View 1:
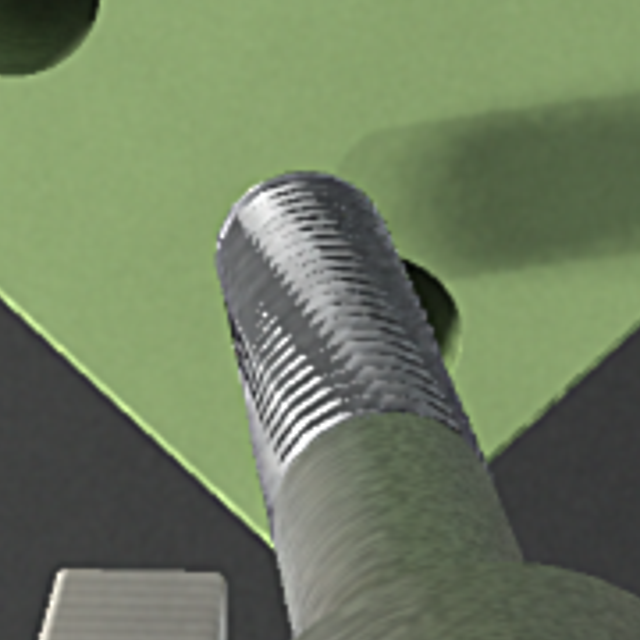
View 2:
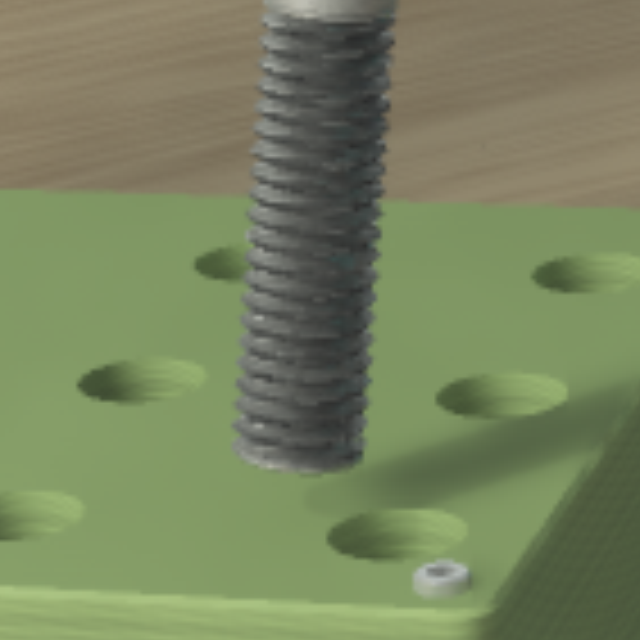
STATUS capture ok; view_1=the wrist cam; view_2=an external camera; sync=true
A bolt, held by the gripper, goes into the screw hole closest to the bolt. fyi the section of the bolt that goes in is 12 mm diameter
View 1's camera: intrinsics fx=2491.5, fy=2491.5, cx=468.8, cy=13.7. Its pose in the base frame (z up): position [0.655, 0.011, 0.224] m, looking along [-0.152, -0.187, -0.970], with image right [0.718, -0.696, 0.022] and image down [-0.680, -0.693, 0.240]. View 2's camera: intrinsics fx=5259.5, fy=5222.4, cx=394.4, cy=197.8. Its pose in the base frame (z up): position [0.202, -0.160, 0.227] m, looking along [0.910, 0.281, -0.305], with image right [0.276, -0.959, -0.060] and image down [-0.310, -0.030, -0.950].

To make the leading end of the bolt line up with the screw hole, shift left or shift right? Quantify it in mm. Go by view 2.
right, 8 mm
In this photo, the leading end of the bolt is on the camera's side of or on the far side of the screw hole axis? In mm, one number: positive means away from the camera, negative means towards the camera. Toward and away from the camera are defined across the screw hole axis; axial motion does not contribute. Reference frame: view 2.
+5
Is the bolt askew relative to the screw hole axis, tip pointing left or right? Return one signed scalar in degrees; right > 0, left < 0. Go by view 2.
-8
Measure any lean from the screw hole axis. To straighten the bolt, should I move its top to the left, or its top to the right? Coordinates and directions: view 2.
Top to the left
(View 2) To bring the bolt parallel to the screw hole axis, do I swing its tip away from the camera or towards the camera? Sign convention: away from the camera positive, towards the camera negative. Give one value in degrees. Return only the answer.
+3
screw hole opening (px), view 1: (375, 337)
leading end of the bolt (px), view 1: (302, 250)
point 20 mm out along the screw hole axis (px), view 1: (370, 453)
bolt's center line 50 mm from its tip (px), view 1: (410, 600)
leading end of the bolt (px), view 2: (298, 456)
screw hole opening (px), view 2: (397, 534)
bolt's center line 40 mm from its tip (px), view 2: (329, 12)
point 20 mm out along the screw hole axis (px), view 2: (383, 318)
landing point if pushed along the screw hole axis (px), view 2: (302, 518)
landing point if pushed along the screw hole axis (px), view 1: (306, 222)
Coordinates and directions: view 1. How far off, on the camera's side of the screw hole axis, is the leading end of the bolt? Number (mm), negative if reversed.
+8
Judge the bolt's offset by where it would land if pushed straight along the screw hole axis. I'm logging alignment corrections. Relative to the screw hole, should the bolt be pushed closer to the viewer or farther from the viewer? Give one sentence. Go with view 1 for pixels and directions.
It should be pushed farther from the viewer.
